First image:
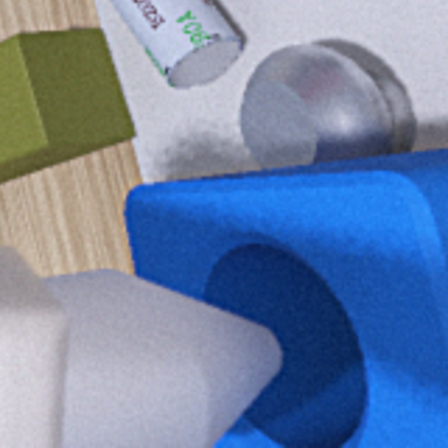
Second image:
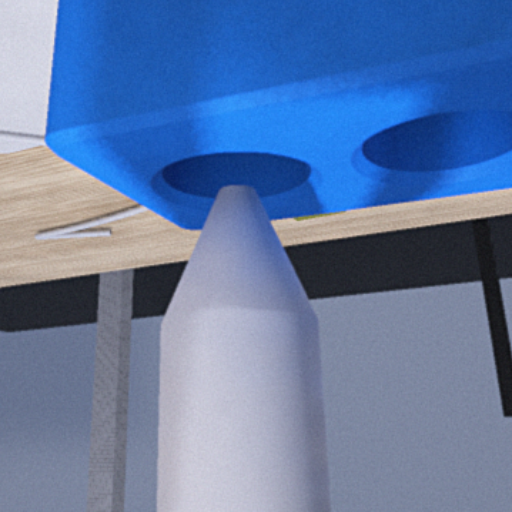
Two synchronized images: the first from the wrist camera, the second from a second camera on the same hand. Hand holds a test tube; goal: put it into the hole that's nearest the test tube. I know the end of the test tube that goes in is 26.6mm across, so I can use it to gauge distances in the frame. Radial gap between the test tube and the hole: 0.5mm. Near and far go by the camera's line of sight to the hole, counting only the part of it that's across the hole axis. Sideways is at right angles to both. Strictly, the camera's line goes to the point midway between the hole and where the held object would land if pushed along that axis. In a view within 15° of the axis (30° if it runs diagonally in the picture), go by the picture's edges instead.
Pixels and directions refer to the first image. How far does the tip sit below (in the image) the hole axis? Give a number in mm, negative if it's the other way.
0.0
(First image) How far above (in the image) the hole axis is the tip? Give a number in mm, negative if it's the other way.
0.0
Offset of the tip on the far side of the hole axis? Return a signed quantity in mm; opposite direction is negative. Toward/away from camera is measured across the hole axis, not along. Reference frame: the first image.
0.0
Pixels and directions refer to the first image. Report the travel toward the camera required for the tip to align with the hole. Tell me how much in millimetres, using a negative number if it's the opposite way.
0.0
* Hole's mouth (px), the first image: (268, 348)
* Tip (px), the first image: (262, 349)
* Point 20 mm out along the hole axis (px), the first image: (158, 369)
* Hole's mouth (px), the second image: (237, 185)
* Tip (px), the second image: (237, 191)
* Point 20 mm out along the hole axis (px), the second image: (239, 294)
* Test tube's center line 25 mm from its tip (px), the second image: (240, 330)
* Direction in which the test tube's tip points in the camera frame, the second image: [-0.03, -0.93, 0.36]
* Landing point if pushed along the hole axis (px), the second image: (237, 185)
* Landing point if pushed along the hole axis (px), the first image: (268, 348)
